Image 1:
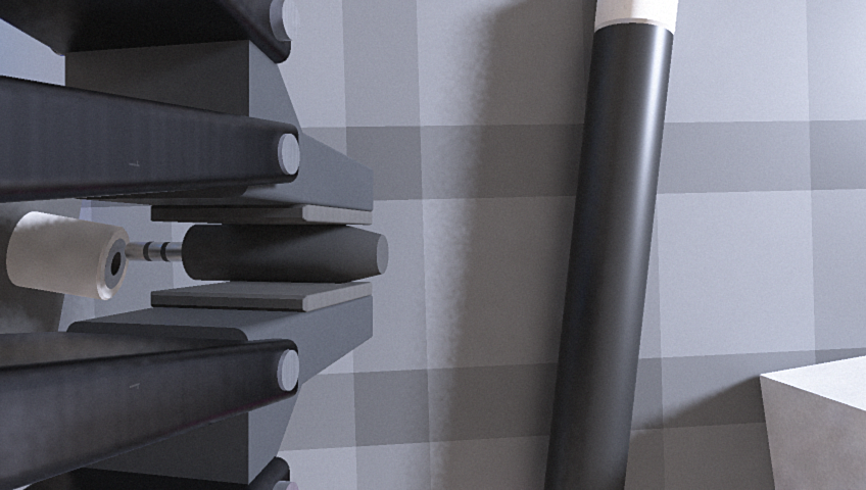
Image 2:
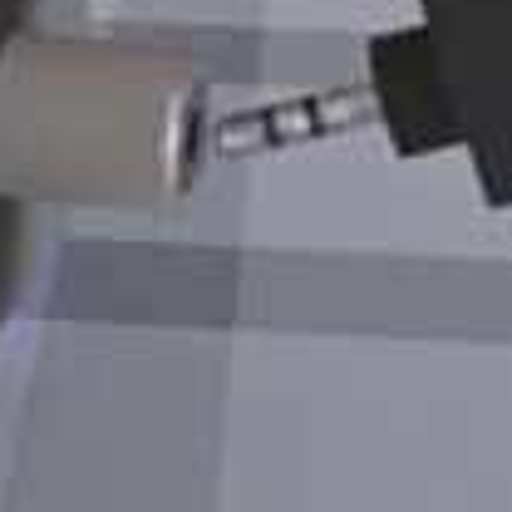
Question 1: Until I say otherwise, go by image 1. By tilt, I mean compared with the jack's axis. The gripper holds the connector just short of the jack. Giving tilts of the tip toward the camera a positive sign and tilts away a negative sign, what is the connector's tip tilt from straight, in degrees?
-20°

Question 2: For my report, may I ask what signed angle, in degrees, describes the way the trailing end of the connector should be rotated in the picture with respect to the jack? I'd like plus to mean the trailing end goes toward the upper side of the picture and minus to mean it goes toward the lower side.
-8°

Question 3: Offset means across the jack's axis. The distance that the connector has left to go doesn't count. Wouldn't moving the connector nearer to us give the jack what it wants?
Yes

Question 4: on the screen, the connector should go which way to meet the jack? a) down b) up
a

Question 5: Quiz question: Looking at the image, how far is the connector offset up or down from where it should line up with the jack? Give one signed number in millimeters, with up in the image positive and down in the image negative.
+2.6 mm
